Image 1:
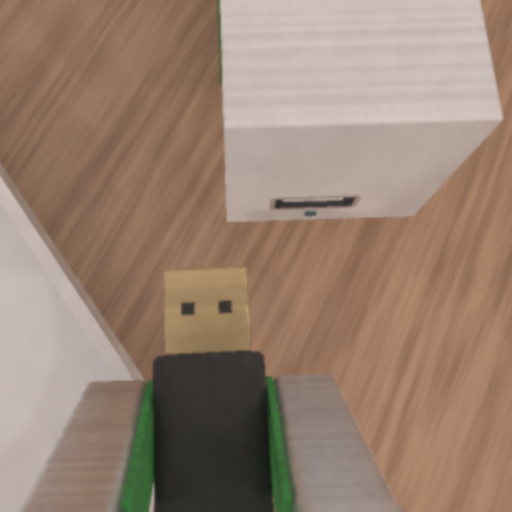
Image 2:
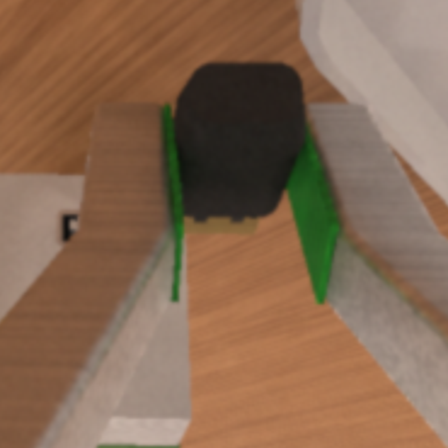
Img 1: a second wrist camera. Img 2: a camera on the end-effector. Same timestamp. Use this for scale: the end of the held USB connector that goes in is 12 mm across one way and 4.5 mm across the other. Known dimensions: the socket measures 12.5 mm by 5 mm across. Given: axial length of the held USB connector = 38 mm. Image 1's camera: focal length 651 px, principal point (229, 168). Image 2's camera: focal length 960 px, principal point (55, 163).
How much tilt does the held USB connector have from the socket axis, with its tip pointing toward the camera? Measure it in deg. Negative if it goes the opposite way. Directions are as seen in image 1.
2

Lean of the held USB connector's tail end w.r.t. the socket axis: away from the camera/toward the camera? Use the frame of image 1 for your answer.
away

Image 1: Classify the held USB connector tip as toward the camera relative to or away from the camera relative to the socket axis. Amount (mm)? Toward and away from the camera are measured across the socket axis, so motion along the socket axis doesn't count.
toward, 3.6 mm

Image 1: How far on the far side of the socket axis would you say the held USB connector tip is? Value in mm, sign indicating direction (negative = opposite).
-3.6

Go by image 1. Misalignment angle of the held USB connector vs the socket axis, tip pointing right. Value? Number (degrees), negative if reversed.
-1
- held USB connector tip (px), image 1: (205, 270)
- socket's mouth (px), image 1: (314, 202)
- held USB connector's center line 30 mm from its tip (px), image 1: (213, 495)
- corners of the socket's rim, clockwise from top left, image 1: (275, 199), (356, 196), (350, 206), (273, 208)
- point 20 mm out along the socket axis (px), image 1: (324, 333)
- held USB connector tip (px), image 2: (214, 220)
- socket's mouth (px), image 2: (99, 228)
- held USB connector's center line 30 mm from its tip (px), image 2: (238, 125)
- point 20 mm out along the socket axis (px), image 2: (100, 178)
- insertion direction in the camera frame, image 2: [0.03, 0.42, 0.91]
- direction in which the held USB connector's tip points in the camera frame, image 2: [0.05, 0.44, 0.89]
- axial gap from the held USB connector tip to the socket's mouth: 10.7 mm
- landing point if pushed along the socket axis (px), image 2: (206, 245)
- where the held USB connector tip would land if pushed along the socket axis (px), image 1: (204, 201)

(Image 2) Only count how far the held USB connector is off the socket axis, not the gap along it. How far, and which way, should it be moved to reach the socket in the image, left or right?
17.4 mm left

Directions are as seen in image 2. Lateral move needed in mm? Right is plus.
-17.4 mm
